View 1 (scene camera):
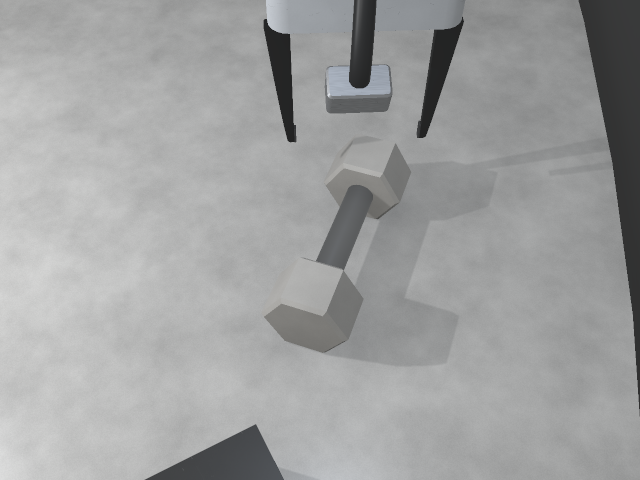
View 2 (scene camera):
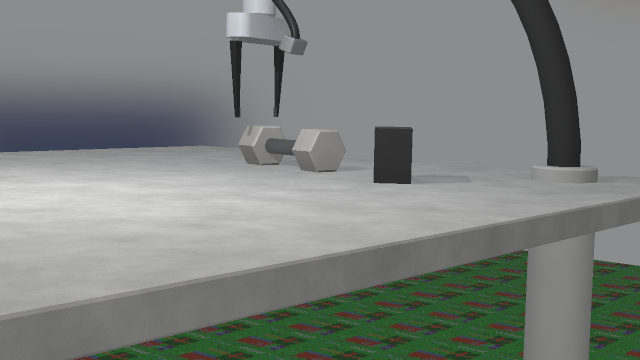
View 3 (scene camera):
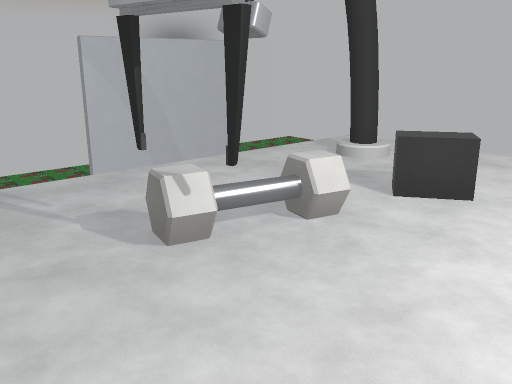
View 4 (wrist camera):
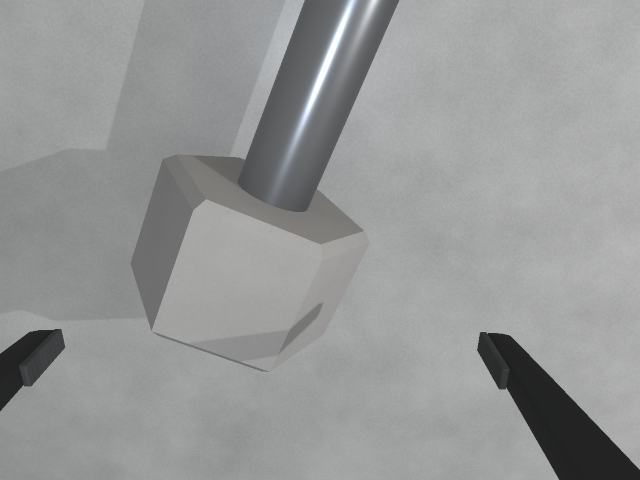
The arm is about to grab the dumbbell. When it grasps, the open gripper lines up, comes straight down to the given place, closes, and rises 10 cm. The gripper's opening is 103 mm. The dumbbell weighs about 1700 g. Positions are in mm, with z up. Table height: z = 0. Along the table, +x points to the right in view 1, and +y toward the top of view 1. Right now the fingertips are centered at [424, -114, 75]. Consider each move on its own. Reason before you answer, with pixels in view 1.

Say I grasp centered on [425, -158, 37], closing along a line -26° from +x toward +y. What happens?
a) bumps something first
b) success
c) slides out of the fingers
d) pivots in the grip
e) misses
Open fingertips: [304, 186] and [413, 227]
Their height above the table: 37 mm
Way in: clear.
The fingers overlap it by 6 mm from their tips.
They meet a corner or a slope.
That's too steep for friction to hold.
Answer: c

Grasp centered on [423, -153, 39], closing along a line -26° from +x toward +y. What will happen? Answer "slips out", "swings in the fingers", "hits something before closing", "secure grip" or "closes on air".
Open fingertips: [302, 181] and [411, 221]
Their height above the table: 39 mm
Way in: clear.
The fingers overlap it by 4 mm from their tips.
They meet a corner or a slope.
That's too steep for friction to hold.
Answer: slips out
